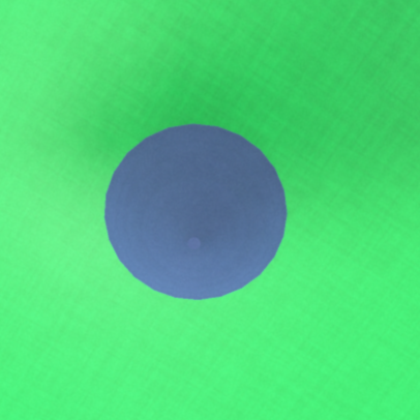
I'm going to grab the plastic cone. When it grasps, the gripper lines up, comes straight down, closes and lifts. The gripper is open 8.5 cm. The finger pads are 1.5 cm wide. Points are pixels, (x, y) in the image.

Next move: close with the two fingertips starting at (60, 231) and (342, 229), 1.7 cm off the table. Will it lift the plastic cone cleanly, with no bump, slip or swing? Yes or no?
No
